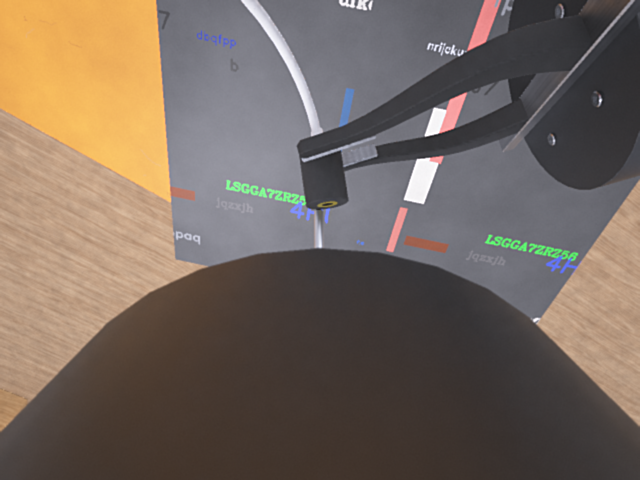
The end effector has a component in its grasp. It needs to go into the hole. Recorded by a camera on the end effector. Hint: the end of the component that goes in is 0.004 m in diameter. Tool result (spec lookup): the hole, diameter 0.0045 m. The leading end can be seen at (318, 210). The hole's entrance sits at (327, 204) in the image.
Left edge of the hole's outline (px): (321, 205)
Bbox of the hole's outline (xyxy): [321, 202, 333, 205]
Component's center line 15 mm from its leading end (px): (319, 244)
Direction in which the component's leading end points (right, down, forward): [-0.01, -0.93, 0.37]
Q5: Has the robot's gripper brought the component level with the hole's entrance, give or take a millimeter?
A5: Yes
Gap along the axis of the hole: 0.5 mm
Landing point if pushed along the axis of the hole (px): (318, 209)
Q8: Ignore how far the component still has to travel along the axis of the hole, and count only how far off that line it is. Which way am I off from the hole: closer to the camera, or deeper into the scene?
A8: Deeper into the scene.
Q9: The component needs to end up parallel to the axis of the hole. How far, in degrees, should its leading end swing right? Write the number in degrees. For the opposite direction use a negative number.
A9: -6.5
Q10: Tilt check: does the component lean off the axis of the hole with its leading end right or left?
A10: Right
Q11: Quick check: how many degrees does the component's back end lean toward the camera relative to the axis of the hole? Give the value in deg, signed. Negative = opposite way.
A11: 14.2
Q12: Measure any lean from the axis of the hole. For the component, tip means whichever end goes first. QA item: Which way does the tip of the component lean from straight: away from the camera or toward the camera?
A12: The tip leans 14.2° away from the camera.
